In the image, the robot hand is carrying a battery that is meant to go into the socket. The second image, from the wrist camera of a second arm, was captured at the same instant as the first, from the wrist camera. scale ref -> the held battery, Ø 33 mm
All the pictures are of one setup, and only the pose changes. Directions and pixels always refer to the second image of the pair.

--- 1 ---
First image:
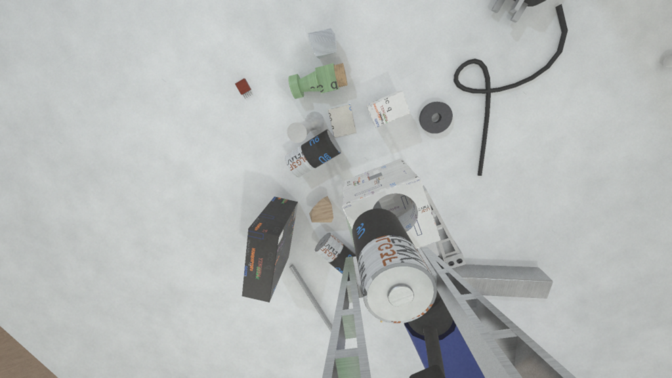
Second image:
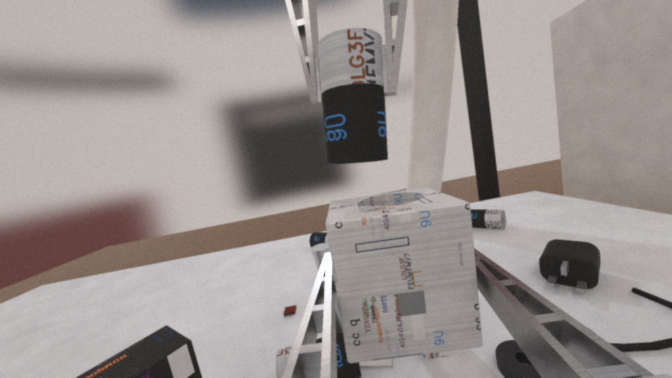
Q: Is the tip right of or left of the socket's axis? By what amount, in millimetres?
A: left, 15.5 mm
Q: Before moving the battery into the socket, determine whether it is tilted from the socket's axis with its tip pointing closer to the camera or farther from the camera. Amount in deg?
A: 0°
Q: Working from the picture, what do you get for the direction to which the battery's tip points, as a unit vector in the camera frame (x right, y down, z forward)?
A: [0.08, 0.99, 0.13]

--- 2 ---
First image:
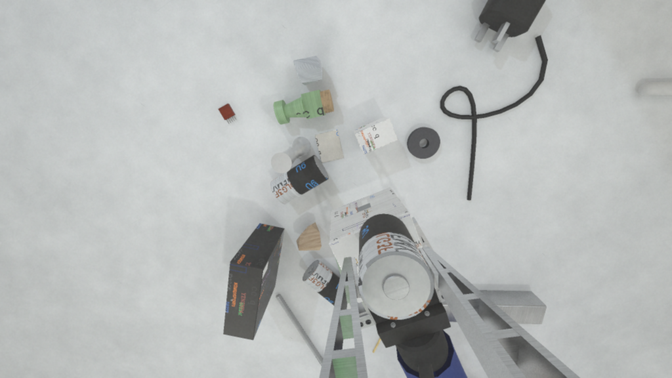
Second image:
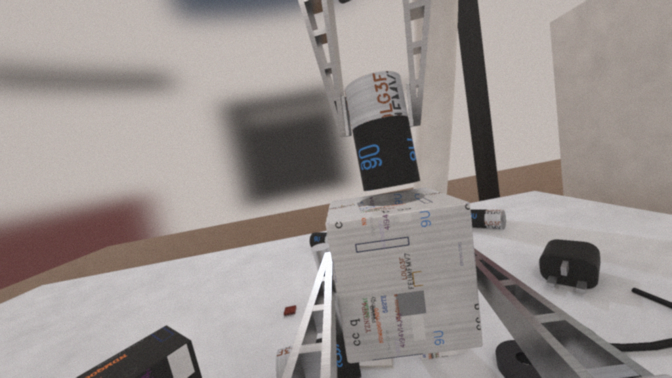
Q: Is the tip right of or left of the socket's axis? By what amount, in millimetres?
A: right, 0.9 mm
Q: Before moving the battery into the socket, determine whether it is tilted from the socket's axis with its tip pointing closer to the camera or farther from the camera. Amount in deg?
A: closer, 7°
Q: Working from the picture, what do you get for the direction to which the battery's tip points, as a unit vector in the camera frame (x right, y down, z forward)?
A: [0.18, 0.98, -0.01]

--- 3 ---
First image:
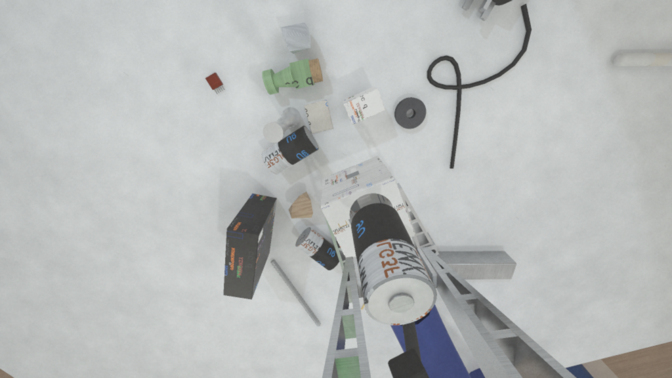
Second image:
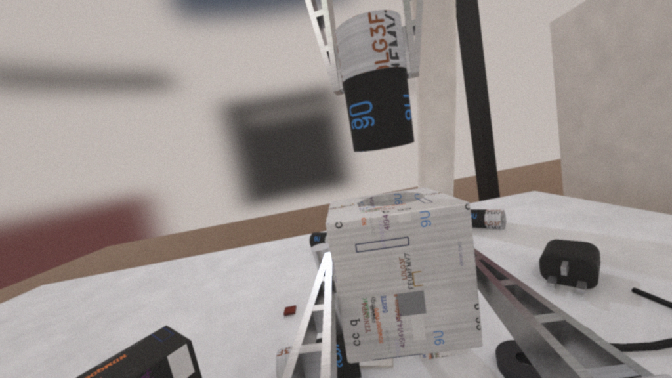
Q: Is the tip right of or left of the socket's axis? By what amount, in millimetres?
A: left, 0.7 mm
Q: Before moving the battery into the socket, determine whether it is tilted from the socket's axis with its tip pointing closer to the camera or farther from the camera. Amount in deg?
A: farther, 5°
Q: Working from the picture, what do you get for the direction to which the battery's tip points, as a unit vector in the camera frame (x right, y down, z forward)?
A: [0.17, 0.96, 0.20]

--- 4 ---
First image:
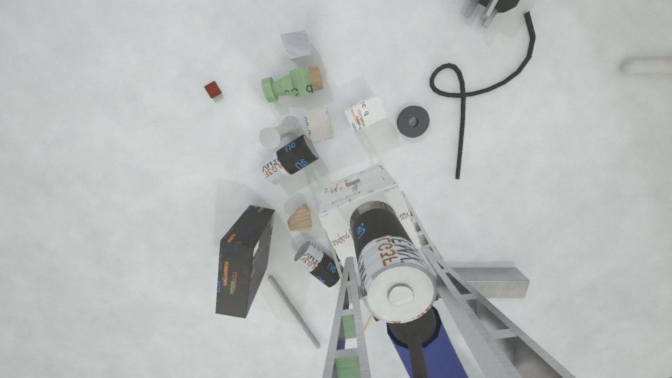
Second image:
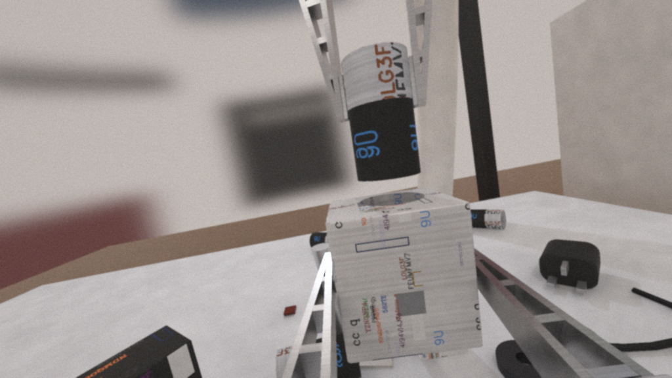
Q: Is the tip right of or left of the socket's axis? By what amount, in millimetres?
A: 0.0 mm
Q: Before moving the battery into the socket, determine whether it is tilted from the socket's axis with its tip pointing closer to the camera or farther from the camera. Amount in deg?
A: 0°
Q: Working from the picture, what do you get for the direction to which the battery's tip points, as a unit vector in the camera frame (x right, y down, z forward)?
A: [0.15, 0.98, 0.12]

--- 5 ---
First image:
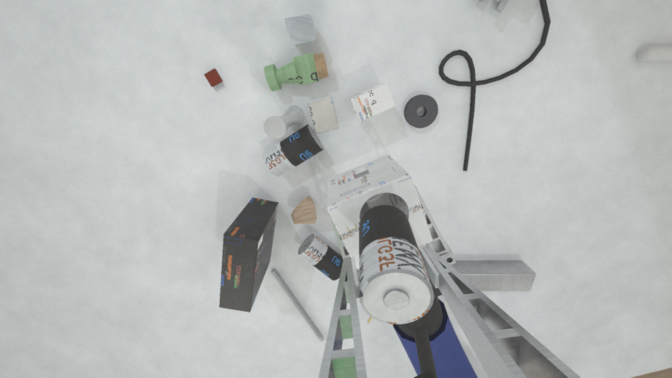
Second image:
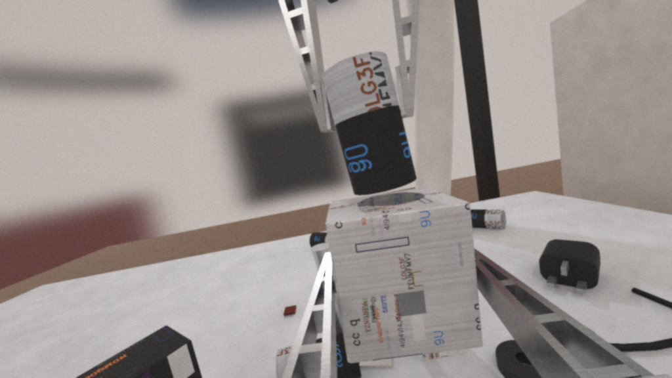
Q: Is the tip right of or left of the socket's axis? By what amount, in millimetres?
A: left, 2.6 mm
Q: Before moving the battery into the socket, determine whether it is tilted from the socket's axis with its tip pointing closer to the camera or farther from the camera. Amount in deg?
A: farther, 2°
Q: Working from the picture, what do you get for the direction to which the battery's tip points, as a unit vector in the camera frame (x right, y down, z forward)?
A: [0.27, 0.95, 0.13]

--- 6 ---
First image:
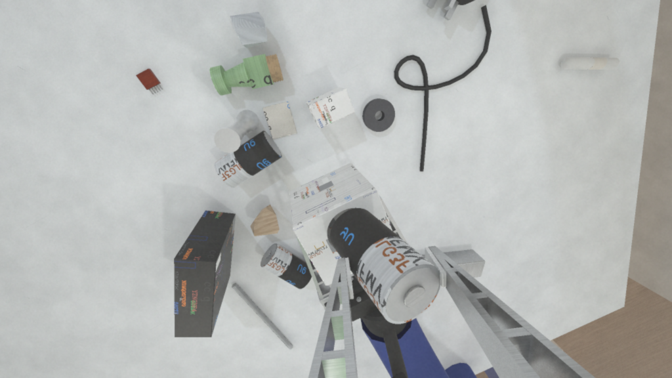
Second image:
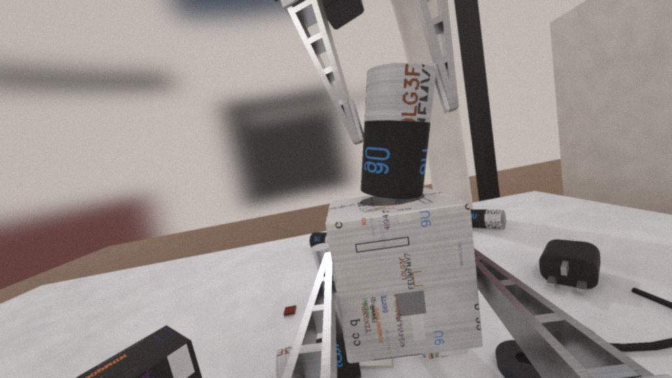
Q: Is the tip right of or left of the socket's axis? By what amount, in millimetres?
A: right, 0.2 mm
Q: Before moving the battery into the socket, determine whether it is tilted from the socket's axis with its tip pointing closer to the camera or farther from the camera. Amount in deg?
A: farther, 3°
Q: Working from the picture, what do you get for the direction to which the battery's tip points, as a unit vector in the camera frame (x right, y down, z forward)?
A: [-0.03, 0.98, 0.21]
